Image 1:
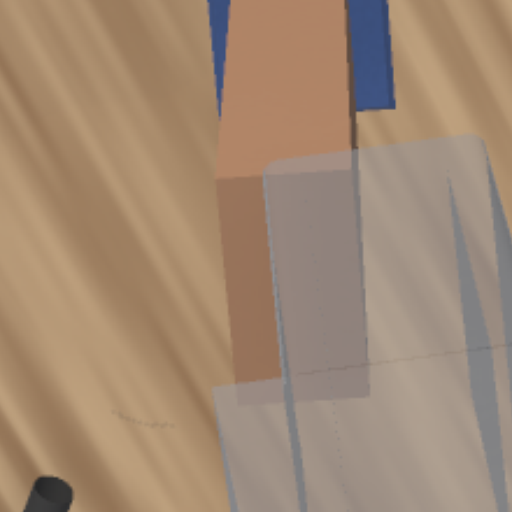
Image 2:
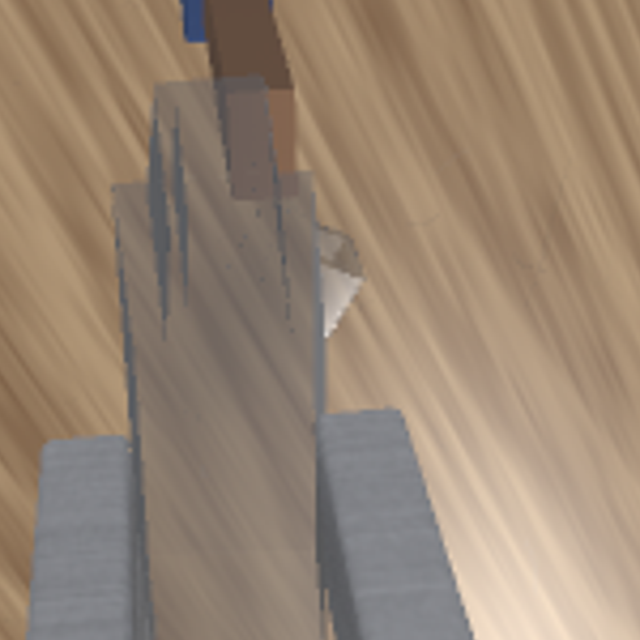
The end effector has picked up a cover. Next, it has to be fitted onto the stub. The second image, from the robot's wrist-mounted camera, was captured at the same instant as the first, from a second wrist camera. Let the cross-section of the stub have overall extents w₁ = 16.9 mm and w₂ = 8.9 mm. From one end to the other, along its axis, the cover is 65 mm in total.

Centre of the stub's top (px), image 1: [293, 289]
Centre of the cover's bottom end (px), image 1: [389, 293]
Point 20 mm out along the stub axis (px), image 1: [291, 470]
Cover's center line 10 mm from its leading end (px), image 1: [406, 386]
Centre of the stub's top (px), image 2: [263, 146]
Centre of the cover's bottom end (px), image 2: [216, 154]
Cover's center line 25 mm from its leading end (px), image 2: [221, 276]
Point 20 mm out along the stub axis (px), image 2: [285, 246]
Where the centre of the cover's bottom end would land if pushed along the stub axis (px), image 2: [215, 148]
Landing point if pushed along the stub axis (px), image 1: [389, 284]
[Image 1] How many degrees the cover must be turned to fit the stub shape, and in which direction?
2° clockwise
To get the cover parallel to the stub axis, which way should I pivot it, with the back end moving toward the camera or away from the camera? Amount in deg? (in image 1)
Toward, 3 degrees
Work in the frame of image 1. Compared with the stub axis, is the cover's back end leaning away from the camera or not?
Yes
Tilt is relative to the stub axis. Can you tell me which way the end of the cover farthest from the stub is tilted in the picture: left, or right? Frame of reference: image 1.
Right
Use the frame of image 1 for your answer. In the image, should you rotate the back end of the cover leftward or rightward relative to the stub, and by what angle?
Leftward, 4°
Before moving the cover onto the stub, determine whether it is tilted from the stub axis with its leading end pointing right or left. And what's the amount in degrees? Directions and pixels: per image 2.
Right, 3 degrees
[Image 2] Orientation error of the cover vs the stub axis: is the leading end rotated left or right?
Right
